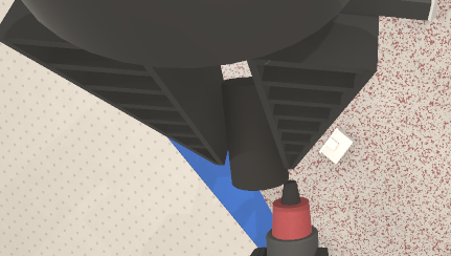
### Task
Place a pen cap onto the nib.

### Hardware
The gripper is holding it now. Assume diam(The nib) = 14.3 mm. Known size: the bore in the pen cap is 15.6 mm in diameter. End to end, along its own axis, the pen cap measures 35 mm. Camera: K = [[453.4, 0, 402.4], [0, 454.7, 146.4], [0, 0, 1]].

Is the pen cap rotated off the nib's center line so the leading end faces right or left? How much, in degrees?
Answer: Right, 2°

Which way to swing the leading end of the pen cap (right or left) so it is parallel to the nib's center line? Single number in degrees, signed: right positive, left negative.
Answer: -2

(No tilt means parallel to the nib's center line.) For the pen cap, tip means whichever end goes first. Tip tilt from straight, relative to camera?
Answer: 4° away from the camera.

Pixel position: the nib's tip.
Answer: (290, 181)

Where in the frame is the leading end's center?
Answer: (261, 180)

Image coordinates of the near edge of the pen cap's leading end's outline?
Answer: (260, 190)

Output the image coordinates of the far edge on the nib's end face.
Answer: (289, 179)

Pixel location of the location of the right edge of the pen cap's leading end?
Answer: (288, 178)

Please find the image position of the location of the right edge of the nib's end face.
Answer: (296, 181)

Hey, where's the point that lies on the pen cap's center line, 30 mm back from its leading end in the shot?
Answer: (252, 95)

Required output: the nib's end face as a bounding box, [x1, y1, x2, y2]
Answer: [284, 179, 296, 183]

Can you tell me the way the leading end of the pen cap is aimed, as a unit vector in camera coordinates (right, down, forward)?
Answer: [0.00, 0.96, 0.29]

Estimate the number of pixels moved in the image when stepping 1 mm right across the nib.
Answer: 2.9

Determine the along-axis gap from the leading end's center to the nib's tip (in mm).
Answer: 1.5 mm

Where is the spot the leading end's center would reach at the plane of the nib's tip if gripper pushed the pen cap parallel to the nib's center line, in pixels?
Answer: (261, 184)

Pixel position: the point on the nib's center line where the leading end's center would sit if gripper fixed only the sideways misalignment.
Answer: (289, 177)

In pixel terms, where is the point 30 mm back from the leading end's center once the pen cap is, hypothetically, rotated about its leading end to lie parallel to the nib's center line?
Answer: (256, 94)
